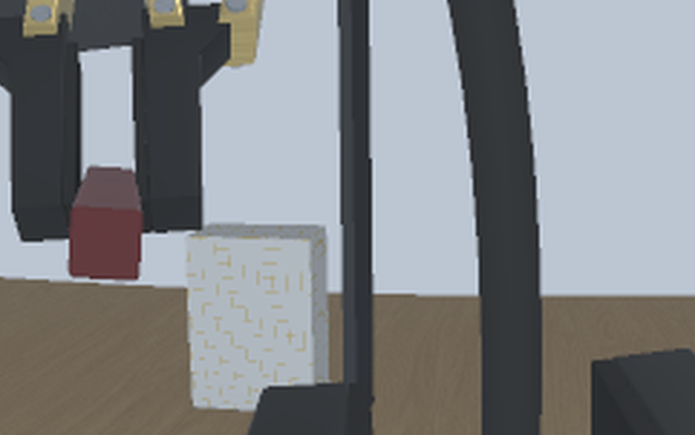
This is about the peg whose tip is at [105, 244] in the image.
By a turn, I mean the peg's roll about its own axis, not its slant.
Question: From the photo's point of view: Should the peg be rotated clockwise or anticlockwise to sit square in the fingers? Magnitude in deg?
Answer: anticlockwise, 8°
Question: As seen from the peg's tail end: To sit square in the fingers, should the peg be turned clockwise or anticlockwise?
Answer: clockwise
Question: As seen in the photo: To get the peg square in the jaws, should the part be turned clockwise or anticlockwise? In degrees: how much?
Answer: anticlockwise, 8°
